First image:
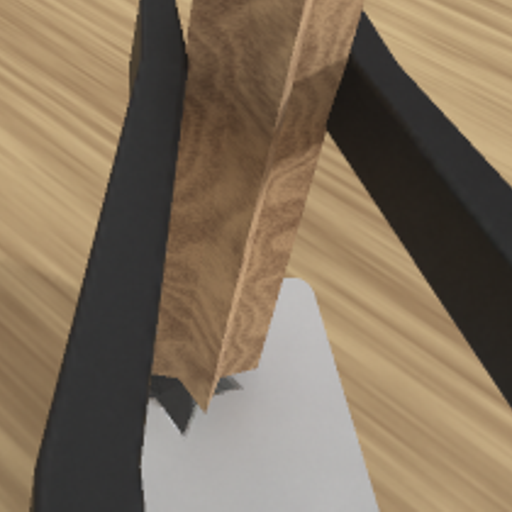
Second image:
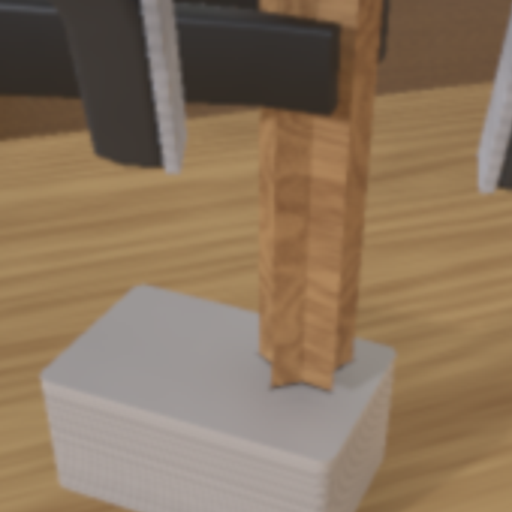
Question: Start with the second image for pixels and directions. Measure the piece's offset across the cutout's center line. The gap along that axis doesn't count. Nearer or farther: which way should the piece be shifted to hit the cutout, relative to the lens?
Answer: Farther
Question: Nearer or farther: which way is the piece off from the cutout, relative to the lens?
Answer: Nearer
